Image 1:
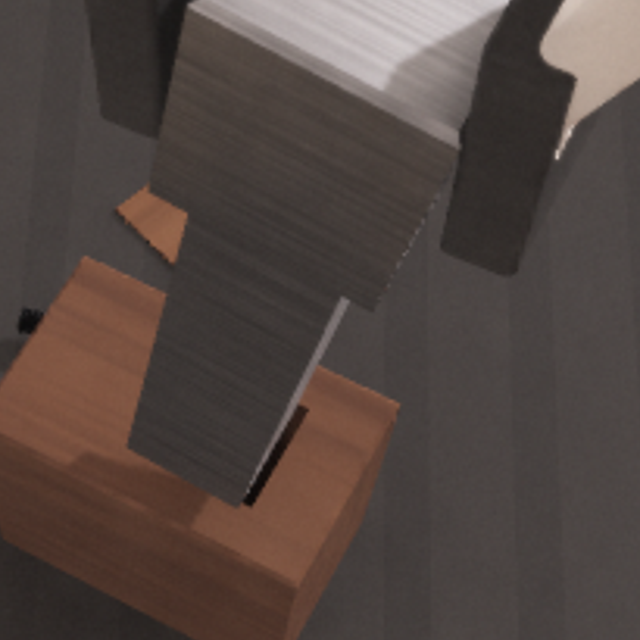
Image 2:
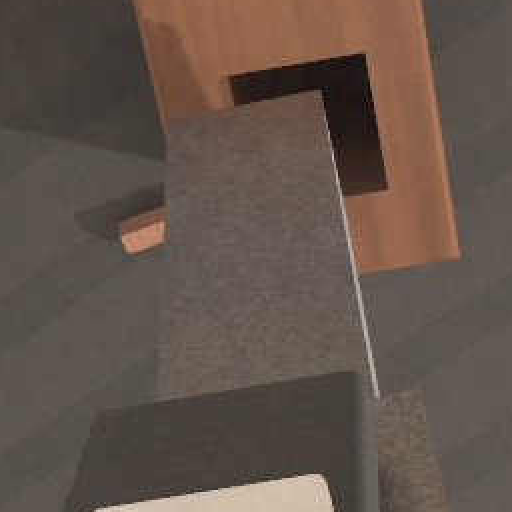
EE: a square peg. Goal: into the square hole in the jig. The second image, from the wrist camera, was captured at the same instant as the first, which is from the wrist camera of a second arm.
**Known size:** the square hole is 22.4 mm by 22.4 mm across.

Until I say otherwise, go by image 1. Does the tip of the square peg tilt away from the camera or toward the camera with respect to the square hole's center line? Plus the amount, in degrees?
Away, 1°

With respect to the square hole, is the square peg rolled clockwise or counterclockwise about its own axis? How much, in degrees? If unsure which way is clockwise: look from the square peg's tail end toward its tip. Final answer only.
Counterclockwise, 1°

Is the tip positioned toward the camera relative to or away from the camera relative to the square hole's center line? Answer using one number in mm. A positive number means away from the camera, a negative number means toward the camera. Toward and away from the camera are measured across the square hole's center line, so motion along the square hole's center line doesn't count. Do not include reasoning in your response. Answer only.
-5.9

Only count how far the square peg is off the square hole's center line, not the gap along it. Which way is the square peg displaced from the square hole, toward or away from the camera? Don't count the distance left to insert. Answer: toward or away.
toward

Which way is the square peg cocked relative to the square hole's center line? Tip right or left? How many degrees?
Left, 8°

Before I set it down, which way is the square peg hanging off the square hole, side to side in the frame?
Left
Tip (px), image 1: (211, 429)
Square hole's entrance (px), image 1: (226, 431)
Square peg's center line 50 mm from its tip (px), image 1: (272, 270)
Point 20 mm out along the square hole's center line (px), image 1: (231, 376)
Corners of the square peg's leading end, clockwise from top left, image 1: (185, 351), (294, 410), (237, 509), (125, 447)
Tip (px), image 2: (259, 170)
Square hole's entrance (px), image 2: (304, 134)
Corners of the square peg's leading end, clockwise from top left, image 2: (167, 120), (320, 89), (347, 219), (202, 248)
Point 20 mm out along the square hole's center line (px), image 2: (303, 185)
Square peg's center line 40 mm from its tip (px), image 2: (273, 333)
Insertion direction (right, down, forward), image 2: [-0.03, -0.39, 0.92]
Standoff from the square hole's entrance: 11.8 mm
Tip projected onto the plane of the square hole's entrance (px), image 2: (262, 141)
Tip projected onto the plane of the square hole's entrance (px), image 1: (209, 459)
